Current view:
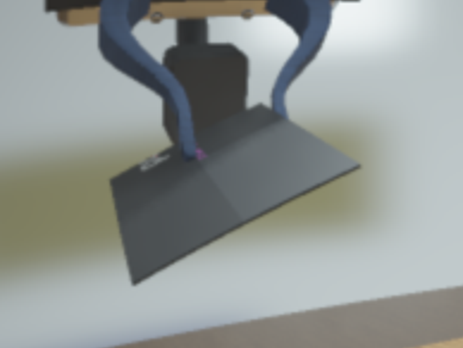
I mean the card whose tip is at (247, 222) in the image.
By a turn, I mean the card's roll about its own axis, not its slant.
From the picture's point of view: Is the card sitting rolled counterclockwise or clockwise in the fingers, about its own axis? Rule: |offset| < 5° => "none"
Counterclockwise

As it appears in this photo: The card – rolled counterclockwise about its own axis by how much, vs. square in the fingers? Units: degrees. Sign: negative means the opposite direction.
22

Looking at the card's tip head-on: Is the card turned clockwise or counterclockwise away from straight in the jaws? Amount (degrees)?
Counterclockwise, 22°
